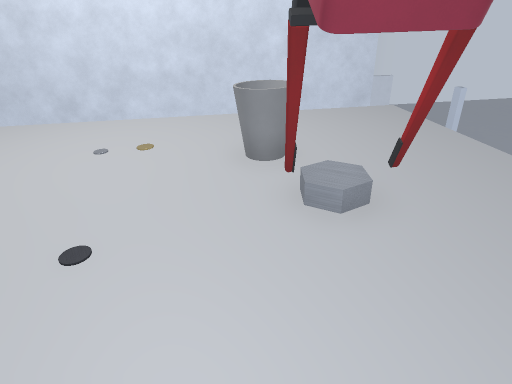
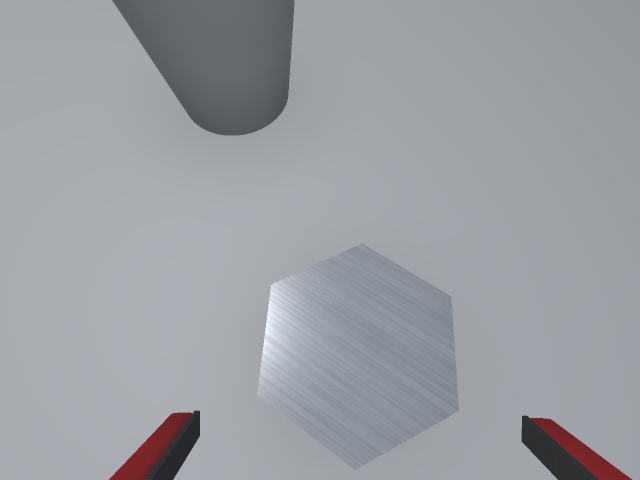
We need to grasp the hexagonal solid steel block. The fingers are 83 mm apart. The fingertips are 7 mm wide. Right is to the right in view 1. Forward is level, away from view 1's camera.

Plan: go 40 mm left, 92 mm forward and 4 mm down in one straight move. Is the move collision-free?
Yes.
